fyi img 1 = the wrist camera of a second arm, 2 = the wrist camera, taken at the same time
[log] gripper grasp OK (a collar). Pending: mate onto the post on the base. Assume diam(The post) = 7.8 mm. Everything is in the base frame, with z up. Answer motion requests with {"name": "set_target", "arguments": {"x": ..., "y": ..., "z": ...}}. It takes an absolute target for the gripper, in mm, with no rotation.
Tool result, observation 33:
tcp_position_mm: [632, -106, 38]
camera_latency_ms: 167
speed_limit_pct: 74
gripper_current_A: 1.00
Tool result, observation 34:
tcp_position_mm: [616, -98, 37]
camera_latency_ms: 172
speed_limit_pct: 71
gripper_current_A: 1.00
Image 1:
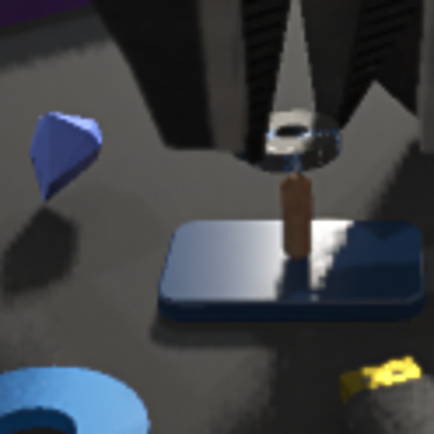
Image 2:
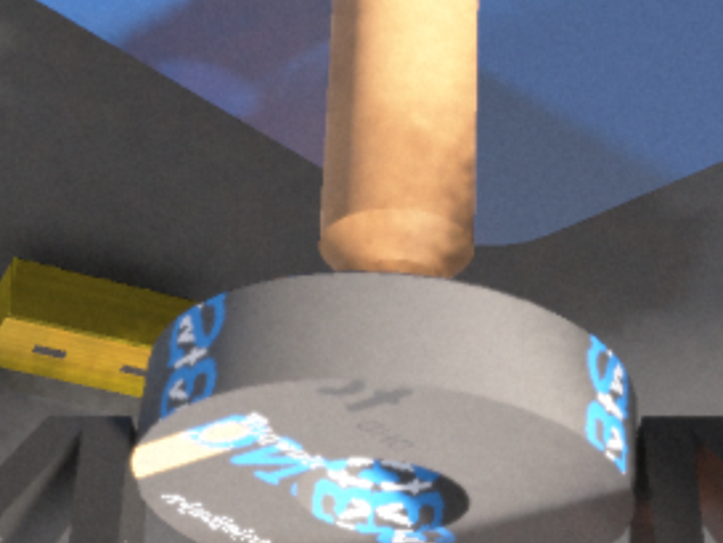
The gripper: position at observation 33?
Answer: [632, -106, 38]
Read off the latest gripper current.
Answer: 1.00 A
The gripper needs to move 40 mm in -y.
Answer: {"name": "set_target", "arguments": {"x": 616, "y": -138, "z": 37}}
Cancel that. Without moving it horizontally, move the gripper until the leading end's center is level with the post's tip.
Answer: {"name": "set_target", "arguments": {"x": 616, "y": -98, "z": 30}}
